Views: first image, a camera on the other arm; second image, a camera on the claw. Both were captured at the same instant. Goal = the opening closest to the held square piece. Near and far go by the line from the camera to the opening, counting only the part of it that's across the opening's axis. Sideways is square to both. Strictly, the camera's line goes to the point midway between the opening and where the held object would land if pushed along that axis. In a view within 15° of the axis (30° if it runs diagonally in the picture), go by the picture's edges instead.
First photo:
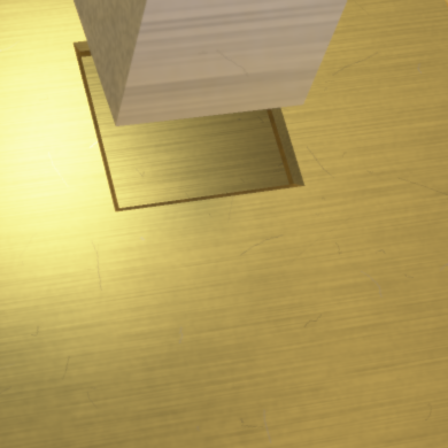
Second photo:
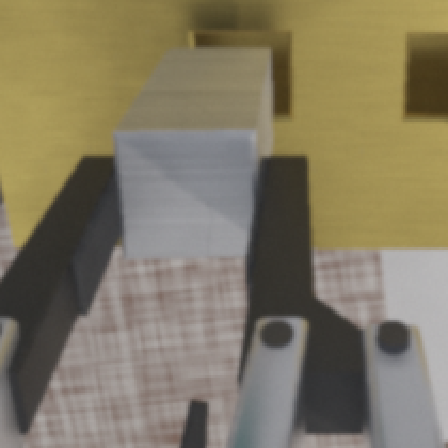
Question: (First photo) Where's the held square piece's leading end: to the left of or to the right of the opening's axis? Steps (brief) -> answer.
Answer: Tip at (181, 47), opening at (187, 113)
Gap along the axis ≈ 13.9 mm
Pushed straight in, it lands at (159, 102)
Its miss has a component of 29.3 px to the left
Scale that way ≈ 7.12 px/mm
Offset = 29.3 / 7.12 = 4.1 mm
=> Left
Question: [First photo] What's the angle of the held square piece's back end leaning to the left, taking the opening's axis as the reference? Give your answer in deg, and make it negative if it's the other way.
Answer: 4
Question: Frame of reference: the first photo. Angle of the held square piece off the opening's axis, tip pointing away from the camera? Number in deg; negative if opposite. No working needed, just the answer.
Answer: -9
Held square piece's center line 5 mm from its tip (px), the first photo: (189, 20)
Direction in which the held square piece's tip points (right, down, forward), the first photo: [-0.08, 0.52, 0.85]
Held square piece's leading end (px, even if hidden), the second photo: (222, 94)
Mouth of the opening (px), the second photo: (242, 77)
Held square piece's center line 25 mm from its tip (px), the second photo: (209, 132)
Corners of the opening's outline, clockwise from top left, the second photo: (192, 34), (288, 34), (289, 118), (198, 117)
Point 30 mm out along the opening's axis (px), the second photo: (228, 136)
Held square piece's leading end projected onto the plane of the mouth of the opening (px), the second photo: (229, 69)
